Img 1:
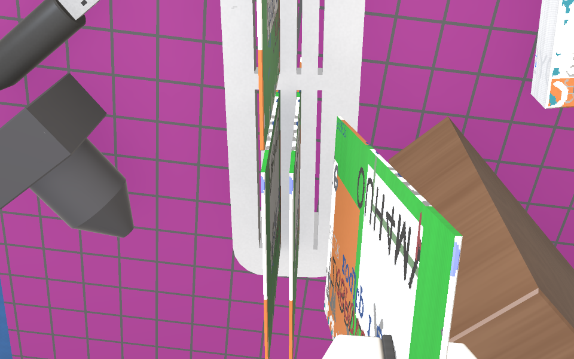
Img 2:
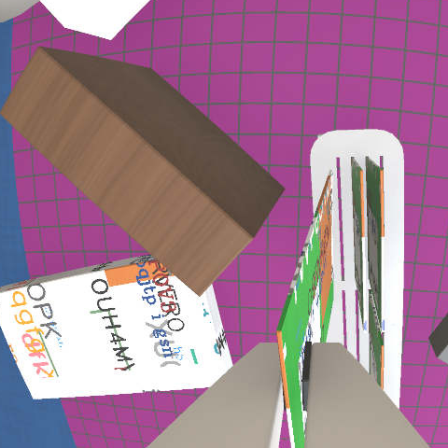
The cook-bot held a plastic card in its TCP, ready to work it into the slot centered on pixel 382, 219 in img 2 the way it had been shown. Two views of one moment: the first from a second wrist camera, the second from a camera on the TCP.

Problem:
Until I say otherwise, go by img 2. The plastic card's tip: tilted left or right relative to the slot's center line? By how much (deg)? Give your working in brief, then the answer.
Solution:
Tip at (332, 238)
50 mm back along its center line: (312, 323)
If it were straight, that would be at (333, 288)
The difference has a component of 20.6 px left
At about 3.72 px/mm, that's 20.6 / 3.72 = 5.5 mm
Its back end leans asin(5.5 / 50) = 6° that way, so its tip points right
Answer: right, 6°
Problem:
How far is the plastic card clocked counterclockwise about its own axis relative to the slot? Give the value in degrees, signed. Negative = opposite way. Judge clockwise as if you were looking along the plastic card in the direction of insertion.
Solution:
-3
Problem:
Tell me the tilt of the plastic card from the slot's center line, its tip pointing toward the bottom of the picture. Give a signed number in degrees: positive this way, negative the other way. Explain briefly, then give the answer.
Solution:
Tip at (332, 238)
50 mm back along its center line: (312, 323)
If it were straight, that would be at (333, 288)
The difference has a component of 37.1 px toward the bottom of the picture
At about 3.39 px/mm, that's 37.1 / 3.39 = 10.9 mm
Its back end leans asin(10.9 / 50) = 13° that way, so its tip points toward the top of the picture
Answer: -13
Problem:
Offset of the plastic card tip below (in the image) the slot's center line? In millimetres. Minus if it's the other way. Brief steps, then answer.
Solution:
Tip at (332, 238), slot at (382, 219)
Gap along the axis ≈ 25.2 mm
Pushed straight in, it lands at (331, 223)
Its miss has a component of 4.4 px toward the bottom of the picture
Scale that way ≈ 2.28 px/mm
Offset = 4.4 / 2.28 = 1.9 mm
Answer: 1.9
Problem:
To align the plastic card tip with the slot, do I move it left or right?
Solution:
right
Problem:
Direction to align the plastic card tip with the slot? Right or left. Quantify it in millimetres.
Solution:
right, 21.6 mm
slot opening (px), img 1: (259, 174)
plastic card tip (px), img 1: (331, 216)
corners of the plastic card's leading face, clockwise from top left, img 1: (336, 121), (340, 121), (327, 303), (324, 303)
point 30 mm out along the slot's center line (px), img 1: (249, 226)
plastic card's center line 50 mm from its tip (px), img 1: (372, 304)
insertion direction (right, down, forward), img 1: [0.05, -0.46, 0.88]
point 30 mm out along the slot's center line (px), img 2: (392, 237)
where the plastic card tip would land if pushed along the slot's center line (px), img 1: (330, 173)
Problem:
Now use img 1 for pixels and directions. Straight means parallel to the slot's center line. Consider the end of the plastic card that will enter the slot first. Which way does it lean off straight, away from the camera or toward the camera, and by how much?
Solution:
Away from the camera, 13°
